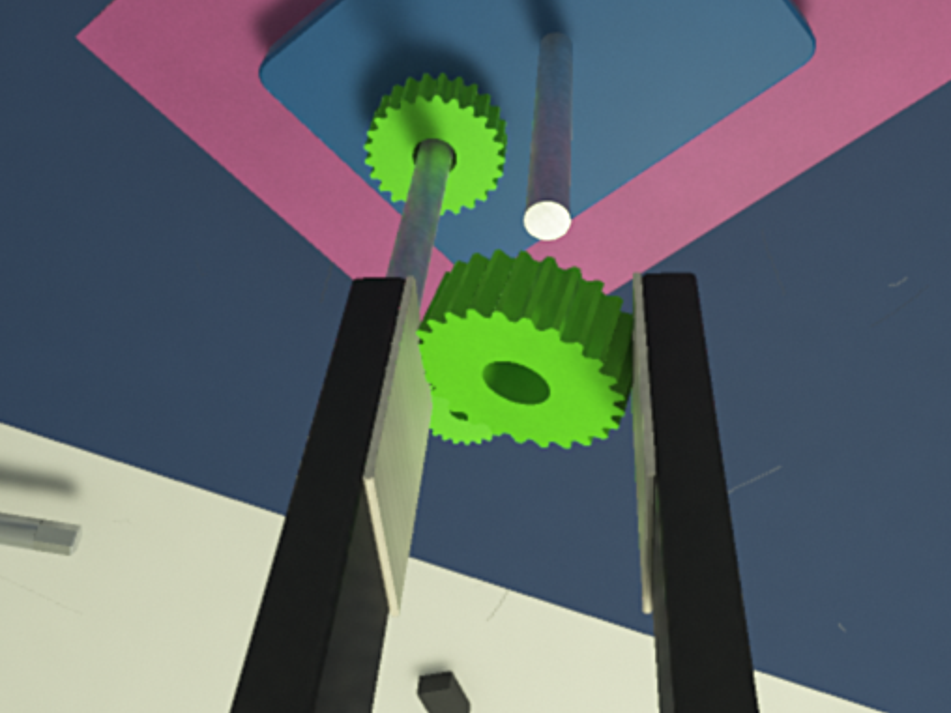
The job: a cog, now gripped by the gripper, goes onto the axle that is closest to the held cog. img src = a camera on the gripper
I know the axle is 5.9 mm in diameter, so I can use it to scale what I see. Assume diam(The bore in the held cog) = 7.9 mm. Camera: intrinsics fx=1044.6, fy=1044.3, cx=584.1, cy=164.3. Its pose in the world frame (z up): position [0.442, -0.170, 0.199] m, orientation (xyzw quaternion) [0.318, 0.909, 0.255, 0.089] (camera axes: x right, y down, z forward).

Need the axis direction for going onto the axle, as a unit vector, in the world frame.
[0.00, 0.00, -1.00]

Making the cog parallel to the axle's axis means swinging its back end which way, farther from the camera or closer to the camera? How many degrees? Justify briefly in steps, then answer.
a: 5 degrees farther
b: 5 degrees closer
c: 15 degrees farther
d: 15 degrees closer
If it were straight, the cog would be seen about 40° from end-on
It's seen about 55° from end-on
Its back end leans 55 - 40 = 15° farther from the camera, so its leading end points closer to the camera
Answer: d

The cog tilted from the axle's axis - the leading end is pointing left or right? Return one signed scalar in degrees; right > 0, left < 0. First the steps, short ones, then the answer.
Leading end at (539, 322)
10 mm back along its center line: (511, 394)
If it were straight, that would be at (535, 383)
The difference has a component of 23.5 px left
At about 9.29 px/mm, that's 23.5 / 9.29 = 2.5 mm
Its back end leans asin(2.5 / 10) = 14° that way, so its leading end points right
Answer: 14

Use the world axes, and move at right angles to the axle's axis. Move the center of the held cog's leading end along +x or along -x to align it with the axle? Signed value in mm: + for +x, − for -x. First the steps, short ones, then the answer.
Move right ≈ 0.3 mm, along [-0.74, 0.67, 0.00]
Move farther from the camera ≈ -0.9 mm, along [0.67, 0.74, 0.00]
x: 0.3 × -0.74 + -0.9 × 0.67 = -0.8 mm
Answer: -0.8

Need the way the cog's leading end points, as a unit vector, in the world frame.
[-0.34, 0.00, -0.94]

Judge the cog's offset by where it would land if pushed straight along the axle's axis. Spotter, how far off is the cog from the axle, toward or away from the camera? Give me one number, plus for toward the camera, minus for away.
-0.9 mm

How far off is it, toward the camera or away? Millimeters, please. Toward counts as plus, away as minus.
-0.9 mm

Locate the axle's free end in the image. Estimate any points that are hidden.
(547, 220)

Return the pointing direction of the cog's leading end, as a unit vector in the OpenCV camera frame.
[0.27, -0.67, 0.69]

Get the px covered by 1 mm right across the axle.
7.7

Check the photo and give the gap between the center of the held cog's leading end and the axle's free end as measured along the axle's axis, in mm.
19.3

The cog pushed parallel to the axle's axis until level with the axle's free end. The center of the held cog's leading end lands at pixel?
(544, 226)
